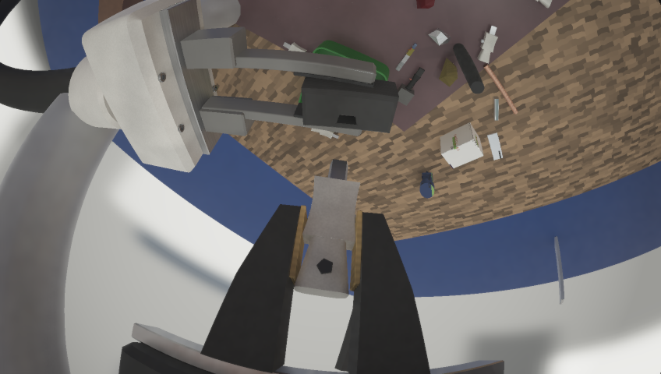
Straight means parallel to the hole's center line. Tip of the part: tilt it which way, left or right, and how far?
2° to the left

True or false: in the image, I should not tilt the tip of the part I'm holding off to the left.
False

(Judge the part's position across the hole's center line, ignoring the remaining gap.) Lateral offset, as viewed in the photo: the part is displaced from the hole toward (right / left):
Left

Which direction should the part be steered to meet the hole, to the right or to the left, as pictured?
It should be steered to the right.

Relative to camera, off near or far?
Far

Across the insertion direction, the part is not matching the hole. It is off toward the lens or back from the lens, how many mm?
Back from the lens, 13 mm.
